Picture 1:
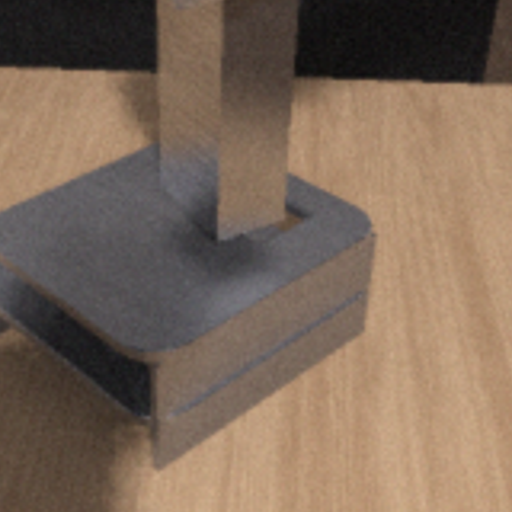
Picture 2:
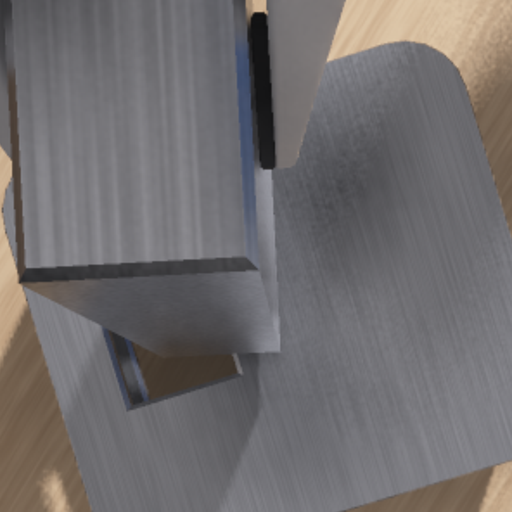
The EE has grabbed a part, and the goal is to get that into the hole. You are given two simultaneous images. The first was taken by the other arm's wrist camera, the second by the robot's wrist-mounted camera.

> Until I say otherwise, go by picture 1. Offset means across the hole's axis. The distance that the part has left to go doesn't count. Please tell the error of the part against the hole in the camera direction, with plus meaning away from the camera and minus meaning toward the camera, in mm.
-13.0 mm
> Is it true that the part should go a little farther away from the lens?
Yes
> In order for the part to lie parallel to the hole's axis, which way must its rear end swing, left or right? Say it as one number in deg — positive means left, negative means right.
0
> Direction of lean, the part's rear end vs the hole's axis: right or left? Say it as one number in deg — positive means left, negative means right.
0
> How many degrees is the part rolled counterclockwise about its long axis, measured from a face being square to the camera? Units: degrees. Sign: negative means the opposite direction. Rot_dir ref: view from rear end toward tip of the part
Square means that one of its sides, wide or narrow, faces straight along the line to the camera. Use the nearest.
31
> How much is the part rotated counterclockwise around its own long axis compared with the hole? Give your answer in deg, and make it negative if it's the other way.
-14
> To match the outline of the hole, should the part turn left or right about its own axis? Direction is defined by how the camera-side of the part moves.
Right
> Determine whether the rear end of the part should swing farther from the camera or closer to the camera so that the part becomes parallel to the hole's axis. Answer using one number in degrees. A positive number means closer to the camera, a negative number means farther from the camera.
0
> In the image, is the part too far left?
Yes
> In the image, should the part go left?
No
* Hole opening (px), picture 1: [245, 205]
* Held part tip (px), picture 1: [220, 205]
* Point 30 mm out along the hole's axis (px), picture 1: [249, 126]
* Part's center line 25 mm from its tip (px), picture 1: [222, 137]
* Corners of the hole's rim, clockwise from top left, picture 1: [181, 196], [231, 172], [312, 214], [261, 242]
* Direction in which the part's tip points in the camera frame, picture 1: [0.02, 0.82, 0.58]
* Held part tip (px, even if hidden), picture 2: [217, 264]
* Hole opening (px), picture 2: [158, 305]
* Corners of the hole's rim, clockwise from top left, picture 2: [78, 238], [186, 204], [237, 372], [130, 405]
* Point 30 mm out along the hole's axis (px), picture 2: [130, 281]
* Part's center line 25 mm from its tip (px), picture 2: [204, 237]
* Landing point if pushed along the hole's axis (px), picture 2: [221, 271]
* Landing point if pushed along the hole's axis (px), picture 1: [220, 225]
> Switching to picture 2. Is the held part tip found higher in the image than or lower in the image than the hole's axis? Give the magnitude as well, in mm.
7.3 mm higher
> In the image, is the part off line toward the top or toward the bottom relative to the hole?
Toward the top
